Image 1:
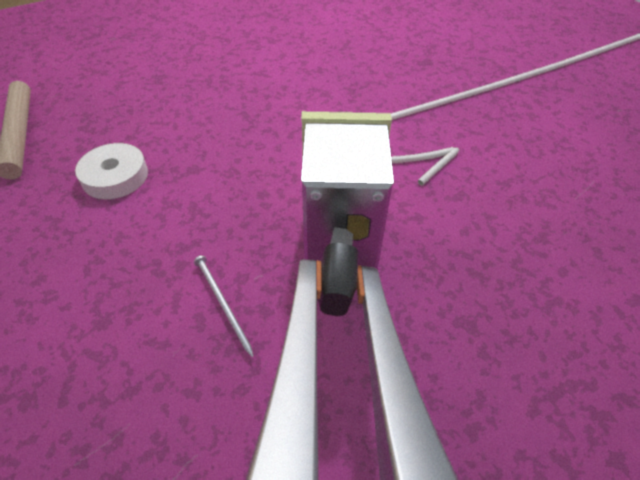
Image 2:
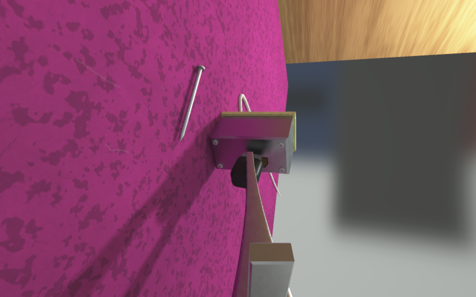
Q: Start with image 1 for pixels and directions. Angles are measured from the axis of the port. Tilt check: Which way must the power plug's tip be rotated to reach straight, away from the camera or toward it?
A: The tip must be rotated 2° toward the camera.
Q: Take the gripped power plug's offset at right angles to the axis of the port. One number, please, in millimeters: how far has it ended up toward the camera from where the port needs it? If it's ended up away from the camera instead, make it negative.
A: -2 mm
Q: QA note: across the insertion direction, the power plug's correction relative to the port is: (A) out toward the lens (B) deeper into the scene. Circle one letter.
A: A
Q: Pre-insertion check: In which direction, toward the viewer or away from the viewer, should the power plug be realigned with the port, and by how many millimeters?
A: Toward the viewer, 2 mm
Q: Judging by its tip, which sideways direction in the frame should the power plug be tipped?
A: Left
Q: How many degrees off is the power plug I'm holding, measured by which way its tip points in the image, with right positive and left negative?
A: 4°
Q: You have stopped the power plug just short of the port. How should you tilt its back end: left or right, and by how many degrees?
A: Right, 4°
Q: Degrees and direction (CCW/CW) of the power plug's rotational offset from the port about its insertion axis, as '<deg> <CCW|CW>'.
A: 8 CW
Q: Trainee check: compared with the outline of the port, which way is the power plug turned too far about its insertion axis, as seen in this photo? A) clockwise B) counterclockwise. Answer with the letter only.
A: A
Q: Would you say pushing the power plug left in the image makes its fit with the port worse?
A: Yes
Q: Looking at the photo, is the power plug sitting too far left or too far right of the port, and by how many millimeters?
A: Too far left, 7 mm
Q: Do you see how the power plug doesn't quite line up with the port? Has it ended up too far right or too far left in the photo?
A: It's ended up too far left.
